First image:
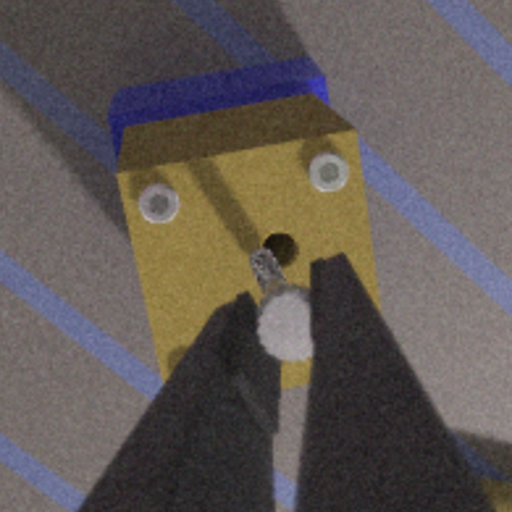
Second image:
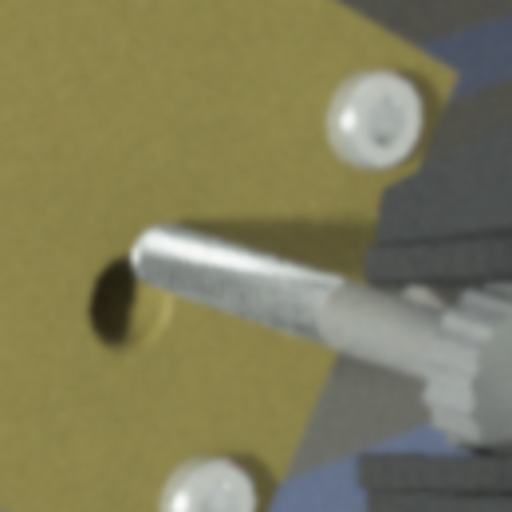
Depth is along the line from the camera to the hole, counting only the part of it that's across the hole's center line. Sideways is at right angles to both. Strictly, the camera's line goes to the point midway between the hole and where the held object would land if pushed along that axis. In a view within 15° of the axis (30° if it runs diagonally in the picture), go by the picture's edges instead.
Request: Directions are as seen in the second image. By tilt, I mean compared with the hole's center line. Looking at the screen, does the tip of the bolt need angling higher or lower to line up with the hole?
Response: Lower
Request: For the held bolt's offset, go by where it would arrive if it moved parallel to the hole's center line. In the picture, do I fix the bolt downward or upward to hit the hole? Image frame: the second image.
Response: Fix it downward in the picture.
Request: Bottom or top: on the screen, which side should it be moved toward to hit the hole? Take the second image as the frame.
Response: bottom
